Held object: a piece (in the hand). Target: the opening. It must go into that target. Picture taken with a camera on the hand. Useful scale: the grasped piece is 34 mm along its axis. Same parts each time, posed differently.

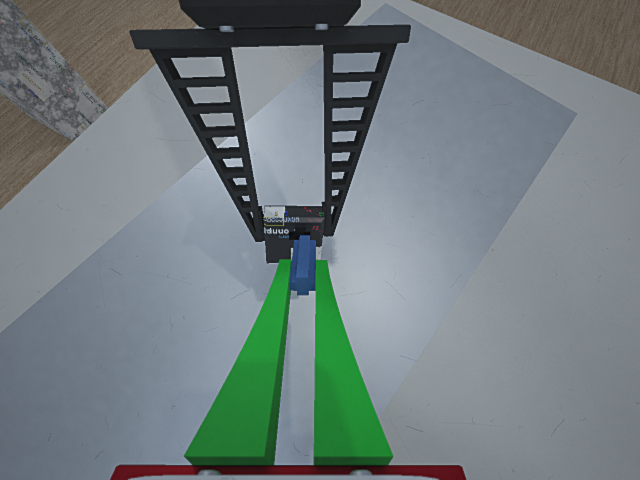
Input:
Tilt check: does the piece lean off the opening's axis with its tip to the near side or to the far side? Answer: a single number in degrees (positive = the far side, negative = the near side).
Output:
0
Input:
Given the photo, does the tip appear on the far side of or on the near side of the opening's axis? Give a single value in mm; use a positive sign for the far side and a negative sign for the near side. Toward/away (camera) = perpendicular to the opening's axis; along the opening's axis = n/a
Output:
-1.3

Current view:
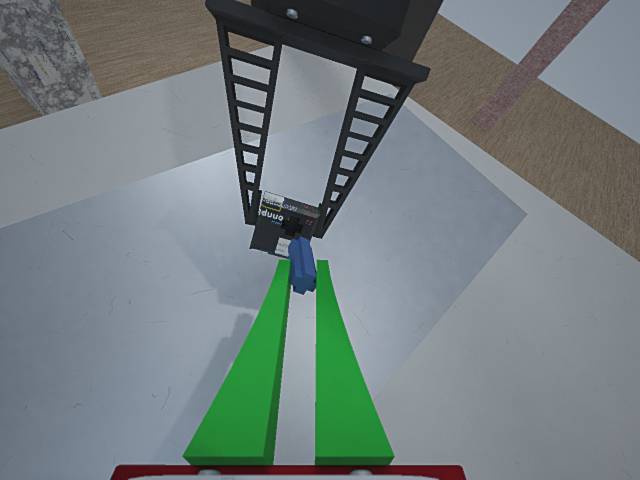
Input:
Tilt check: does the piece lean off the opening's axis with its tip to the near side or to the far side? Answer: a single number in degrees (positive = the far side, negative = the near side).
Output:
-6
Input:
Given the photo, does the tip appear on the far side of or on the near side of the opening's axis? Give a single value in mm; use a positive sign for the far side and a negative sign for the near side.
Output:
6.6

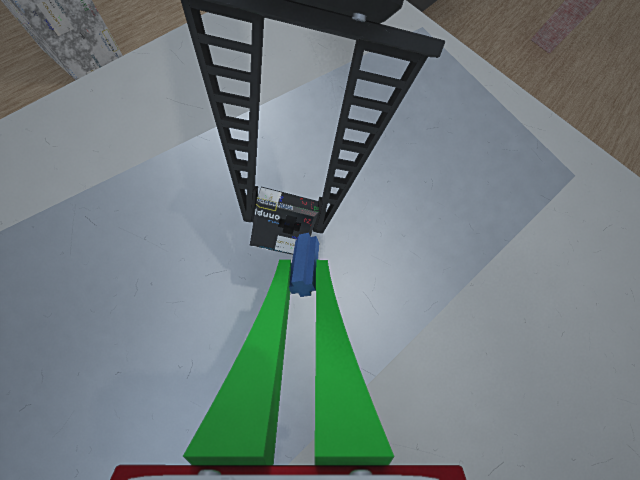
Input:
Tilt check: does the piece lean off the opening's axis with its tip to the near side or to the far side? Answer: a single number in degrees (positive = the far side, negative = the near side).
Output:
-7
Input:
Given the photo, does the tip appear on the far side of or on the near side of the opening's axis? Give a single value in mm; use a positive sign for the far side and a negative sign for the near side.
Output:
2.3

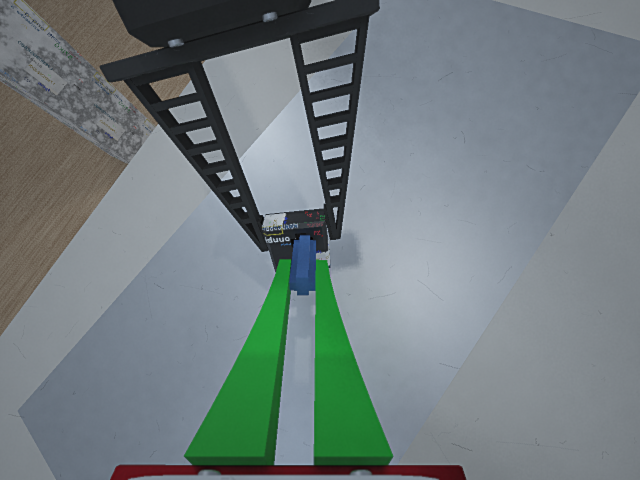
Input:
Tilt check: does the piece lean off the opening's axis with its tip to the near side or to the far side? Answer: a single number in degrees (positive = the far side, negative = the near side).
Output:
0
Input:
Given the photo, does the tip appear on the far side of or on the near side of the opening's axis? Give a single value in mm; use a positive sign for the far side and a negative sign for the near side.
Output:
0.3
